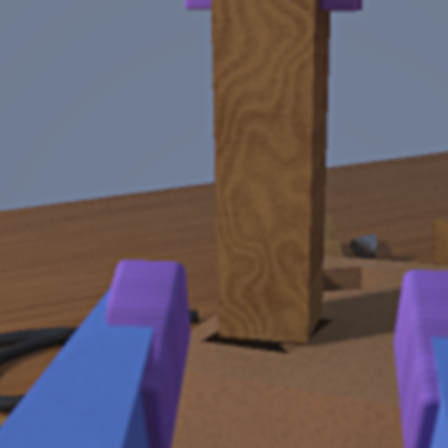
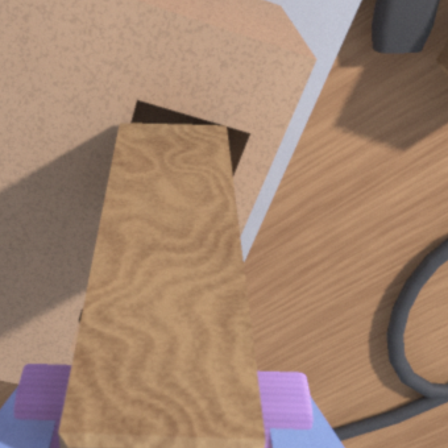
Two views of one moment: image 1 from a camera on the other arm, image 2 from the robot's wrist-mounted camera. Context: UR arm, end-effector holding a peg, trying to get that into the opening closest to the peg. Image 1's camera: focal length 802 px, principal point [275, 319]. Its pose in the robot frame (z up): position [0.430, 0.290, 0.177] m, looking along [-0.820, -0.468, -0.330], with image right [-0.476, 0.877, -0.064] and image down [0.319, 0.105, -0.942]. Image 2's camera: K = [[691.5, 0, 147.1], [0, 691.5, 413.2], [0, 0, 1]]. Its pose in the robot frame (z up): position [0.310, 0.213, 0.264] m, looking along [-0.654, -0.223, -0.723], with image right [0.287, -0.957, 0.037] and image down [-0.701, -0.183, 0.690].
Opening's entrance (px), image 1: [268, 330]
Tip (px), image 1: [272, 326]
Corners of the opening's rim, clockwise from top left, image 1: [200, 341], [250, 310], [333, 319], [289, 354]
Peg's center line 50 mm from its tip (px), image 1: [273, 151]
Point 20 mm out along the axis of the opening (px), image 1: [263, 263]
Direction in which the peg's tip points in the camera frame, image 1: [-0.01, 0.93, 0.37]
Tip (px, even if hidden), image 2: [171, 174]
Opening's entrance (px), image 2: [176, 172]
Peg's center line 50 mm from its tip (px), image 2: [167, 279]
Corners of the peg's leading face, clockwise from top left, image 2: [125, 126], [220, 128], [213, 218], [126, 215]
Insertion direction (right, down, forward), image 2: [-0.04, -0.69, 0.72]
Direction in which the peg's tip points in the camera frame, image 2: [0.04, -0.67, 0.74]
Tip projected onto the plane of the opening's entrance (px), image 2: [170, 171]
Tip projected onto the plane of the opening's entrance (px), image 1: [272, 330]
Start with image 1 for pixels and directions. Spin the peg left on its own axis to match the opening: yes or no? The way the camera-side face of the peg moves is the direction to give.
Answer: Yes
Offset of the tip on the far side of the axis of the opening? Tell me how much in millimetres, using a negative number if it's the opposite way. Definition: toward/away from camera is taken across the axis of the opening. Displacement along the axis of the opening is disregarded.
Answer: -0.6
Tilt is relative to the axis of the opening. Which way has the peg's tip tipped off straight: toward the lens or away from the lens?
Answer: Away from the lens, by 3°.
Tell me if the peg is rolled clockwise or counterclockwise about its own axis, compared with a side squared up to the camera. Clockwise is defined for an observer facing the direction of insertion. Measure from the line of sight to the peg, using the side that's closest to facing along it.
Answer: Clockwise
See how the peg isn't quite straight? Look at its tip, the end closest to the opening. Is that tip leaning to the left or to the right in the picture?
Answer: Left
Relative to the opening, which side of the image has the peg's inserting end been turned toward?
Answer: Left
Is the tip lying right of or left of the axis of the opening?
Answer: Right
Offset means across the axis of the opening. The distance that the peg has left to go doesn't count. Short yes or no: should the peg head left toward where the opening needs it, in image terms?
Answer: Yes
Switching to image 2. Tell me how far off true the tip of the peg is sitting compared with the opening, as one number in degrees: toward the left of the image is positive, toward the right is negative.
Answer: -4°
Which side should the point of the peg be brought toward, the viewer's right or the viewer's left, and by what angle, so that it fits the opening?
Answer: The viewer's left, 4°
